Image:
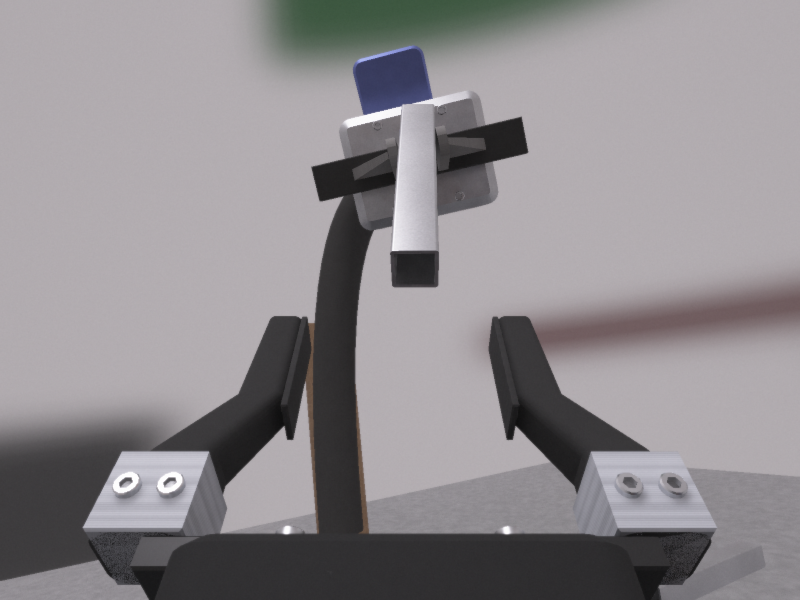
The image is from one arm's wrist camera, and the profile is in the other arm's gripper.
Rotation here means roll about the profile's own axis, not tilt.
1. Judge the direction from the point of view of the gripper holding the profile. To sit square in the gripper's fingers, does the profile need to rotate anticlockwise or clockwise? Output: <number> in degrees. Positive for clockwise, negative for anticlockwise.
10
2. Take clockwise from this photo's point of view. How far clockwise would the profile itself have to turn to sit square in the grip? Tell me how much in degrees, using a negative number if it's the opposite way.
-10
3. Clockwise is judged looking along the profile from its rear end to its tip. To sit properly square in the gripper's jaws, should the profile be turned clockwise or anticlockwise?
clockwise
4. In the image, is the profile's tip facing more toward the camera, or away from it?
toward
